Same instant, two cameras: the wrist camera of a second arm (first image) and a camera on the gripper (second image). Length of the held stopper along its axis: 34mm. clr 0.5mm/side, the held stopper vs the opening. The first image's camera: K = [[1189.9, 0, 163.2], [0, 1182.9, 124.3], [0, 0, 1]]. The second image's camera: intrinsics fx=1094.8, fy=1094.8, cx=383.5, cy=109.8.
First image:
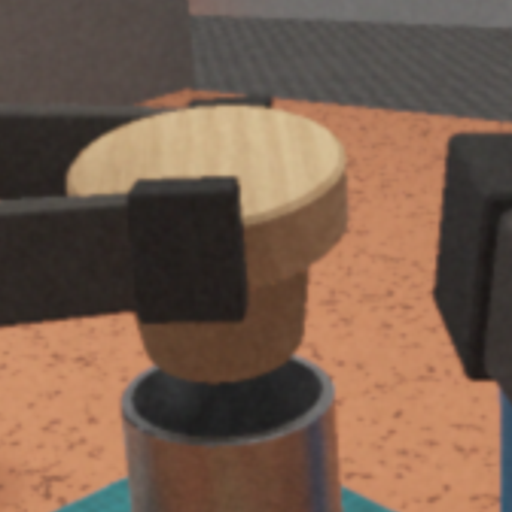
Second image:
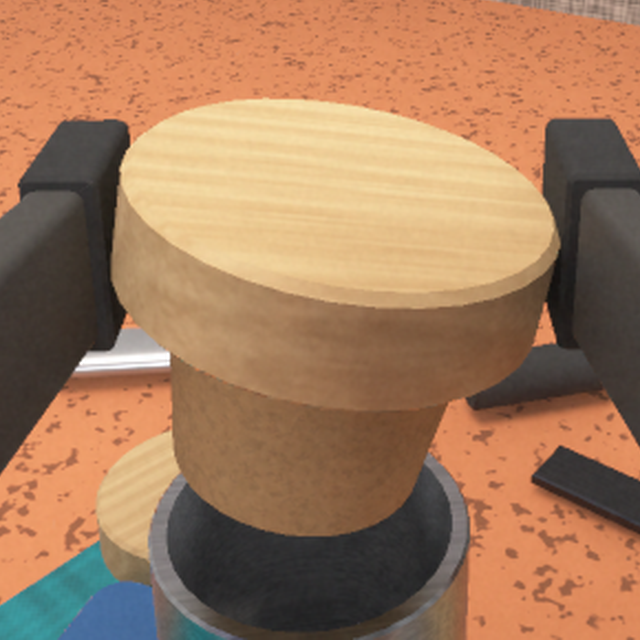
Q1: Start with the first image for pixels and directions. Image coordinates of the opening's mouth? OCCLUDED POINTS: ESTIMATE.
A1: [226, 390]

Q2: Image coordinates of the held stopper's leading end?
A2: [223, 334]

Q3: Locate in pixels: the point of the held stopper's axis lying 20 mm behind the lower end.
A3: [212, 235]

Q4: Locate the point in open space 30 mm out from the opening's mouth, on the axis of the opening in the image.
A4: [212, 230]

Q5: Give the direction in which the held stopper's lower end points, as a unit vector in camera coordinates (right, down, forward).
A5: [0.11, 0.91, 0.40]

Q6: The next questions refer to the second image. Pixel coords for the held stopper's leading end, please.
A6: [297, 446]

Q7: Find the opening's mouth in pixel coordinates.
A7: [310, 517]

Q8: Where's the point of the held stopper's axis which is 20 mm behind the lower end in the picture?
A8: [324, 297]

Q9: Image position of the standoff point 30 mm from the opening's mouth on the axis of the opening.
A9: [303, 298]

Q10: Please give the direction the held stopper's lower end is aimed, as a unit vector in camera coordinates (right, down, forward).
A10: [-0.18, 0.92, 0.35]

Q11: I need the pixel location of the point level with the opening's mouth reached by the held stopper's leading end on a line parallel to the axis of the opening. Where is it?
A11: [299, 517]

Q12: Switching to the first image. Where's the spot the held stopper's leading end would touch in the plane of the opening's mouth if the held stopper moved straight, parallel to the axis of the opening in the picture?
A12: [227, 387]

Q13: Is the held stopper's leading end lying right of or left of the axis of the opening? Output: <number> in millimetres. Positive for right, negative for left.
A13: 0

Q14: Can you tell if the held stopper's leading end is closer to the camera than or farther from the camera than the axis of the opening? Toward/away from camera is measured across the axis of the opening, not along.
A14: farther

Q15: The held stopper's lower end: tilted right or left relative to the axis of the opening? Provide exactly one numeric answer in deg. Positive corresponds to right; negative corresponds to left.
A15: 1

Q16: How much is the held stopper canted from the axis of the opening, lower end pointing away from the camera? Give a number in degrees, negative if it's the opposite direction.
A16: 10

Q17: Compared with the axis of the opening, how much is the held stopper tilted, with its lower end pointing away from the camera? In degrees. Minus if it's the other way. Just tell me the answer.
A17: 10
